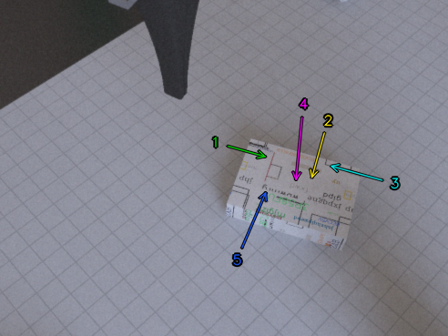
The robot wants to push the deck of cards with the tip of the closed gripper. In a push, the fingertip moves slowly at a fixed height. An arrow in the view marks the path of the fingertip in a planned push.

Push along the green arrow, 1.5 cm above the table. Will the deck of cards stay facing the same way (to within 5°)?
No
